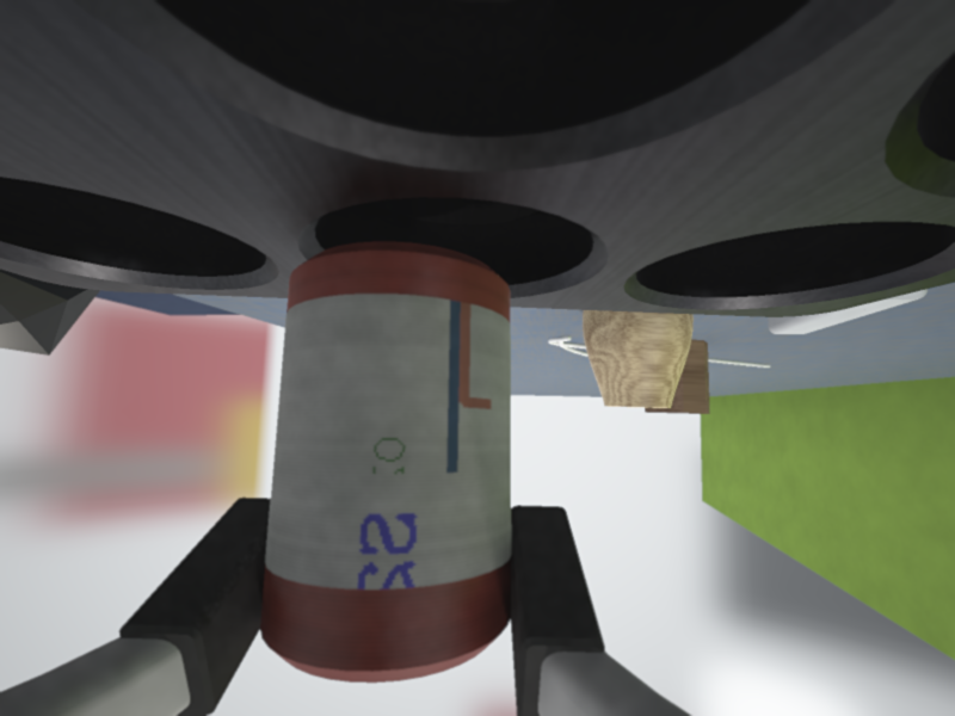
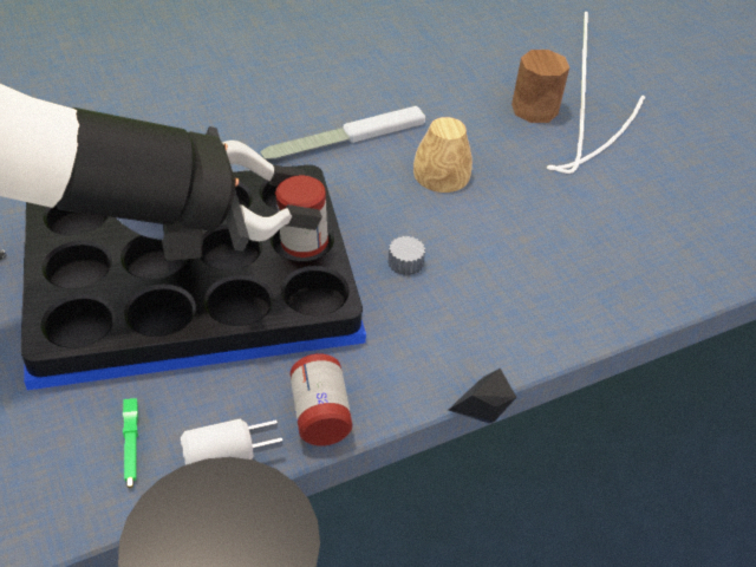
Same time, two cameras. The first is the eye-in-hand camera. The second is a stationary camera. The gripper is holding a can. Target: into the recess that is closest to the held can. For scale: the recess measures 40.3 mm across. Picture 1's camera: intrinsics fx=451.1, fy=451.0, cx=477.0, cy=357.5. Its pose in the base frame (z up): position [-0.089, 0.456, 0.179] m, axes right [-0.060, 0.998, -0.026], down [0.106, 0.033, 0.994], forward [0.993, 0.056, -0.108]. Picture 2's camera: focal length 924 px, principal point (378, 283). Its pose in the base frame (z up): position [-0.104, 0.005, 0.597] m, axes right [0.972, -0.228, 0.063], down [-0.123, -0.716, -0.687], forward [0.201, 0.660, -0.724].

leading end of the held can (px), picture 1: (404, 280)
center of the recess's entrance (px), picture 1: (455, 265)
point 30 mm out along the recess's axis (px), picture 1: (449, 468)
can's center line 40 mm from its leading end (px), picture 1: (393, 564)
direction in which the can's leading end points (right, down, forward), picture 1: [0.01, -0.99, 0.17]
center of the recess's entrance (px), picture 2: (302, 238)
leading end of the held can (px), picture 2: (304, 243)
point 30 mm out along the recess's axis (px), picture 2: (302, 205)
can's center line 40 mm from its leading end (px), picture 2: (301, 198)
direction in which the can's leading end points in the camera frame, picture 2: [0.00, 0.69, 0.73]
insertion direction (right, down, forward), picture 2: [-0.06, 0.69, 0.72]
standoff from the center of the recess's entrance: 3 mm
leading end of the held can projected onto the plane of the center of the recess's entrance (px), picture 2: (304, 245)
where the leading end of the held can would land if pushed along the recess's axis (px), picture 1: (405, 263)
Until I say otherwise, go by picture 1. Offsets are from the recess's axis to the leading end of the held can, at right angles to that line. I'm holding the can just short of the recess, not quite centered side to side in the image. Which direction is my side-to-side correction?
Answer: Rightward.
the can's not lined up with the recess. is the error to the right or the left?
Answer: to the left
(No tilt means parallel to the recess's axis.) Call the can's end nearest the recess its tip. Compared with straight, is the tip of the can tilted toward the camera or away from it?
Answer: The tip is tilted 4° away from the camera.
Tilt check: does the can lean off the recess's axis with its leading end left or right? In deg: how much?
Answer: left, 1°
